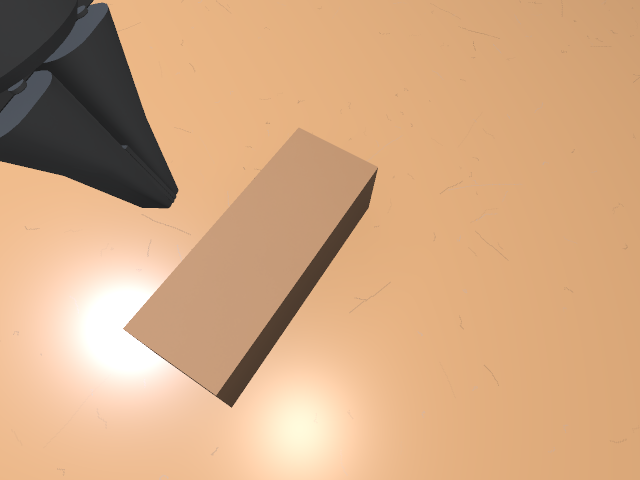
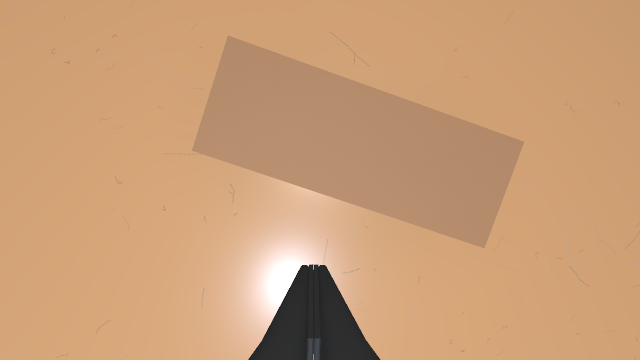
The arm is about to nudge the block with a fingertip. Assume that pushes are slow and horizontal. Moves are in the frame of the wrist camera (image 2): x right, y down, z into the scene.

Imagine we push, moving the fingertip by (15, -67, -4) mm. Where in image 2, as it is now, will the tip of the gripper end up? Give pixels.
(350, 121)

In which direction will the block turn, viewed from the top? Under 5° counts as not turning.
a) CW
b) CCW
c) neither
a

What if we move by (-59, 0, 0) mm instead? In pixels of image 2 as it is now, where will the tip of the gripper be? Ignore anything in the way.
(175, 279)

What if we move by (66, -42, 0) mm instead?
(467, 180)
